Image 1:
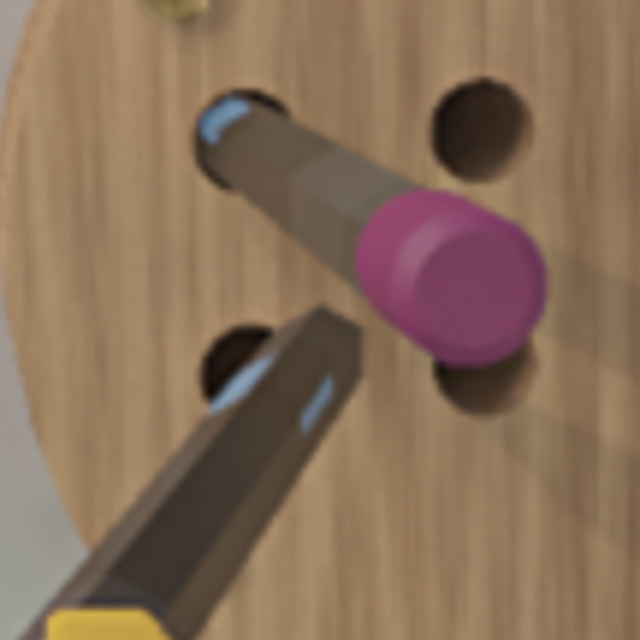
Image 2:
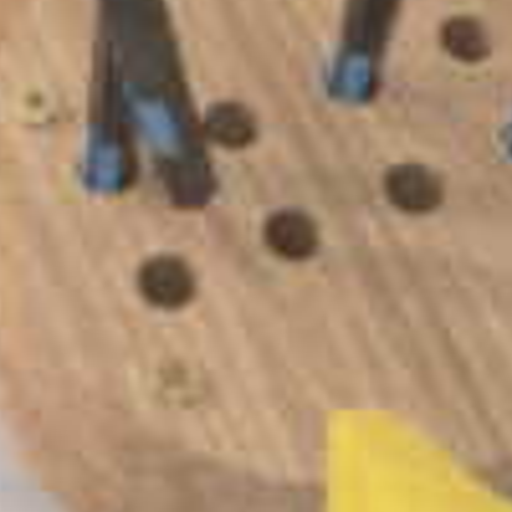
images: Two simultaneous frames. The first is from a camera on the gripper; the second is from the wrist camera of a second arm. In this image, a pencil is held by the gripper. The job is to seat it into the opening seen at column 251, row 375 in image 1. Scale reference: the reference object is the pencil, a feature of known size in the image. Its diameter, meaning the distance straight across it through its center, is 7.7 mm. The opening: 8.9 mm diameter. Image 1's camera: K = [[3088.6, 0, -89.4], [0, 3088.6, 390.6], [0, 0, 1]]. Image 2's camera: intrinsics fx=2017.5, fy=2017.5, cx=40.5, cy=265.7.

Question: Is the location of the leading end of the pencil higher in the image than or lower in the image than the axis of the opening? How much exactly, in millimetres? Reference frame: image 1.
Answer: 5 mm higher
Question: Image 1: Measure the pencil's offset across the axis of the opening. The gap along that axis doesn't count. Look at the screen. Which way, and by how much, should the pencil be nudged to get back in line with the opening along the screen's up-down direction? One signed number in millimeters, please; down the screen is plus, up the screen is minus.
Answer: +5 mm
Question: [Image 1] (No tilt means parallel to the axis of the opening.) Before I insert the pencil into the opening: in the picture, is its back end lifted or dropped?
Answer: Dropped
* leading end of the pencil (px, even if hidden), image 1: (342, 323)
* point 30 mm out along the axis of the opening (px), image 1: (293, 432)
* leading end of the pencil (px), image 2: (201, 219)
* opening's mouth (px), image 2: (167, 281)
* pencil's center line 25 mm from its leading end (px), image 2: (179, 150)
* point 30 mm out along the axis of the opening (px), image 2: (187, 171)
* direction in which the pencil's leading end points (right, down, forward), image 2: [0.19, 0.33, 0.92]
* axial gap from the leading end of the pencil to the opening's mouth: 5 mm
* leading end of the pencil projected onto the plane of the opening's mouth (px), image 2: (198, 236)
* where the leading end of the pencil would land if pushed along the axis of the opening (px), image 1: (334, 316)
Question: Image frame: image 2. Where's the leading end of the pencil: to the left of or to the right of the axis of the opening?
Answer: right
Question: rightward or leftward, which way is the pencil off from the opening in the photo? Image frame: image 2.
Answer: rightward
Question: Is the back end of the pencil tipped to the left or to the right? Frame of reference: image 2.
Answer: left
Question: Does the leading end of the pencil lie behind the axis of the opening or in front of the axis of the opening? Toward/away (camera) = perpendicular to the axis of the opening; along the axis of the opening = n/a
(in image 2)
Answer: behind
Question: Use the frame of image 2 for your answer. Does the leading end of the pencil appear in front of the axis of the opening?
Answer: no
